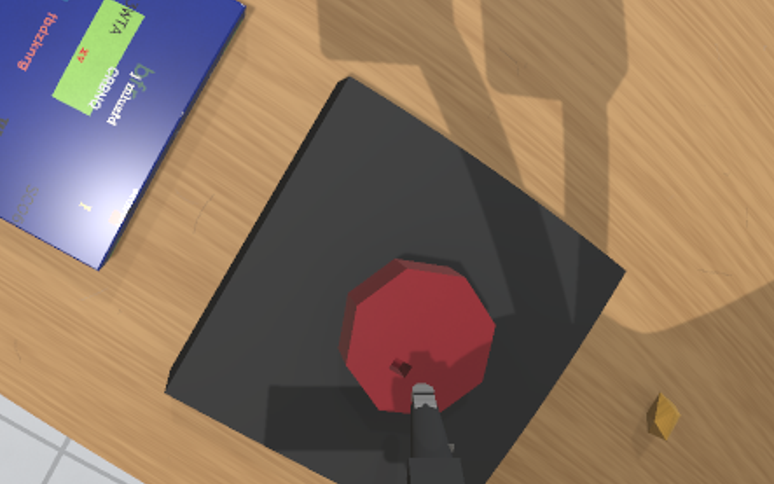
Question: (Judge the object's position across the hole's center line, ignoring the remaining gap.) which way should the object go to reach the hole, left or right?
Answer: left
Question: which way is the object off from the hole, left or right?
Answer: right
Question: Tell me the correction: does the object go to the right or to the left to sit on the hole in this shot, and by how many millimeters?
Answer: To the left, 1 millimeter
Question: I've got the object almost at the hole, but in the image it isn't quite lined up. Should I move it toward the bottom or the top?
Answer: bottom
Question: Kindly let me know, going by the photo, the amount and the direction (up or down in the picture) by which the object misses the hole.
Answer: Up, 2 mm
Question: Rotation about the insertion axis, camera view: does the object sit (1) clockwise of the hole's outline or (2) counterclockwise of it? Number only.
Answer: 2
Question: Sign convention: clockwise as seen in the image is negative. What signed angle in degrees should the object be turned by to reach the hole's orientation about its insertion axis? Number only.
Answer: -34
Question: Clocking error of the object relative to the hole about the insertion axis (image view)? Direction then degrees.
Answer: CCW 34 deg
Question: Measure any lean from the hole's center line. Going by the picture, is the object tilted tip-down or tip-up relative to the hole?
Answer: tip-up
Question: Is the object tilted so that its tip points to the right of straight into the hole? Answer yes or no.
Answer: yes
